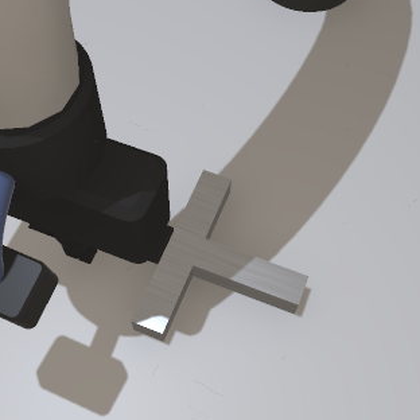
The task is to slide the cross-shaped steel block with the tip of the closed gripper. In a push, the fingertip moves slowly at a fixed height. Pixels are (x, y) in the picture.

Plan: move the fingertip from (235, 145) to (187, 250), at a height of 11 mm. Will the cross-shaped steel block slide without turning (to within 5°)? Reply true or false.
true
